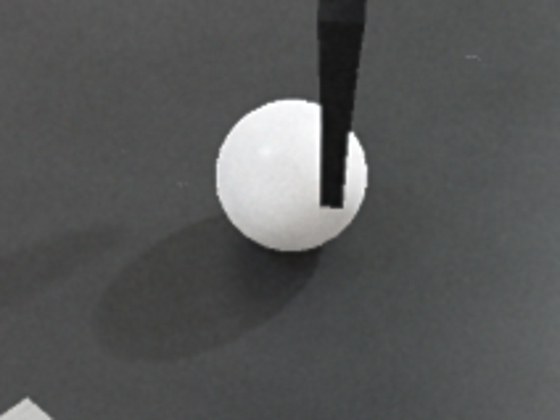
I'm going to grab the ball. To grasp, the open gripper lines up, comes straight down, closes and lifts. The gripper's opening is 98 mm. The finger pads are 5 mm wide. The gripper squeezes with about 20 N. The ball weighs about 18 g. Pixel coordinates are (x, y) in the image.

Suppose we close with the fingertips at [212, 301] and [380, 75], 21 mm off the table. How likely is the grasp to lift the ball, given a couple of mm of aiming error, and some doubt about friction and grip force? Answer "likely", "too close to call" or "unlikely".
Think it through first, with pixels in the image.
Way in: clear.
The fingers overlap it by 17 mm from their tips.
Width at the pads: 36 mm
Once gripped, the pads press on it about 15° from head-on.
Weight: about 18 g
Center of mass: [291, 175], 4 mm horizontally from the middle of where it's gripped
The pads can hold that.
Answer: likely
